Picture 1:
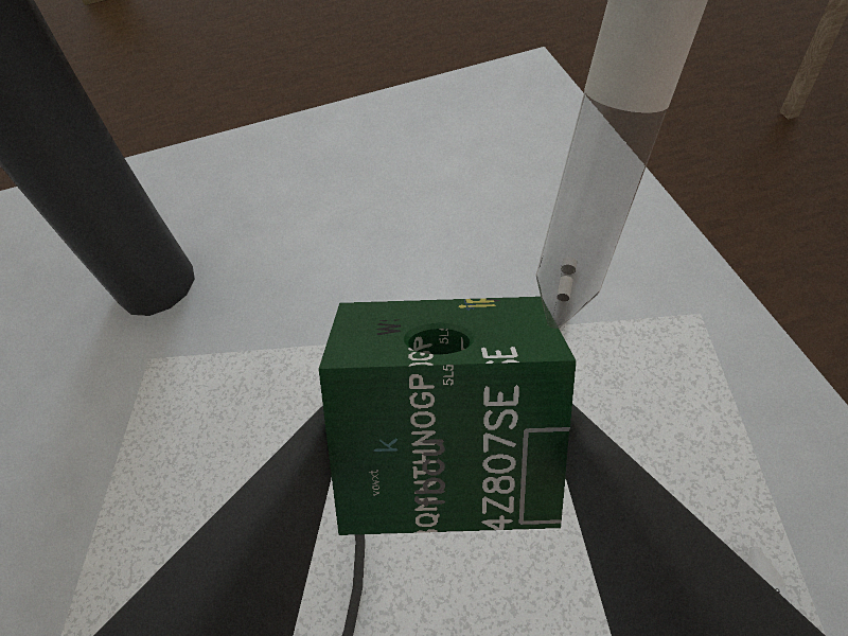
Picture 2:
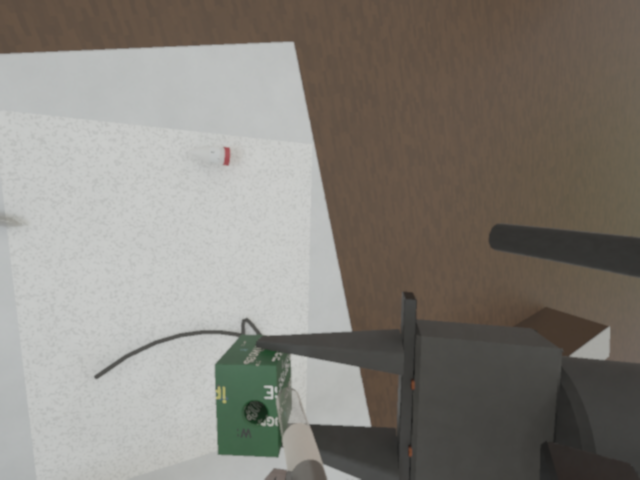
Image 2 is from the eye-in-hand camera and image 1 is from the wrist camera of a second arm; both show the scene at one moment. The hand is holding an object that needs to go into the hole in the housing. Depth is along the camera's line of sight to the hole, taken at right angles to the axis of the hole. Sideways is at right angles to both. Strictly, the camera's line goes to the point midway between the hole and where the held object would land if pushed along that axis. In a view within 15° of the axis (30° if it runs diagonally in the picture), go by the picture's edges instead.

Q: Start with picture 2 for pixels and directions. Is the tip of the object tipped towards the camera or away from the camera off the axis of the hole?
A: away

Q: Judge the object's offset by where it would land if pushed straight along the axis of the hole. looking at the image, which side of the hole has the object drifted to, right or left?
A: right

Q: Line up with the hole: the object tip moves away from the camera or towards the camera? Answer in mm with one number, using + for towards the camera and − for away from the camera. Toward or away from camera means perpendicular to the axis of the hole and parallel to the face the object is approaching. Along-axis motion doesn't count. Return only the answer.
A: -24.0

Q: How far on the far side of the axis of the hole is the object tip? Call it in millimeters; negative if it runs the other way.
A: -24.0

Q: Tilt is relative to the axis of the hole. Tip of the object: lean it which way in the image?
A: Right

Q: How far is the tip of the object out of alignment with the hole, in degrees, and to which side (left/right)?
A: 13.4 degrees, left

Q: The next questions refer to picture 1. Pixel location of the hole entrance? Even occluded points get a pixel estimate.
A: [439, 337]

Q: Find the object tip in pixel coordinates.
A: [554, 323]

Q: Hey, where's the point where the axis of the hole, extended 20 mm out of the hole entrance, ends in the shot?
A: [437, 241]

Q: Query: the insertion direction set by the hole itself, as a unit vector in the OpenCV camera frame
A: [0.03, 0.91, 0.41]

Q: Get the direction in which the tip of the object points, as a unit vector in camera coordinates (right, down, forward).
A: [-0.08, 0.75, 0.66]

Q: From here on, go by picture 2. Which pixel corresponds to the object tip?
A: [285, 390]

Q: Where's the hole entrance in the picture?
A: [255, 413]

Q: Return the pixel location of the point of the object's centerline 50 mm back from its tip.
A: [304, 464]

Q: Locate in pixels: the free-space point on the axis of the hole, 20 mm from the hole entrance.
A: [241, 442]

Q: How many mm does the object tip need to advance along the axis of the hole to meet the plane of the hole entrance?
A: 10.7 mm

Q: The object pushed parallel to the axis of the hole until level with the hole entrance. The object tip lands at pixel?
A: [289, 378]

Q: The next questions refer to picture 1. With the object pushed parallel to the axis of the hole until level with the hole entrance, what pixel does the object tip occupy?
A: [550, 380]
